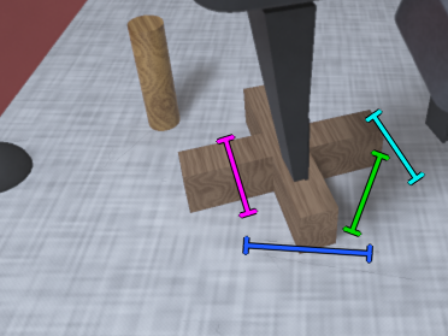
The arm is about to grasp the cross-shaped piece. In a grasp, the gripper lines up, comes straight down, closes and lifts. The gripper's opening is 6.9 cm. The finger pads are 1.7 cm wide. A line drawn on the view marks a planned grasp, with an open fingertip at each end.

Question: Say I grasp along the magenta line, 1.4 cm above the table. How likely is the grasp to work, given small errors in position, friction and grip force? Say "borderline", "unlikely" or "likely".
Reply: likely
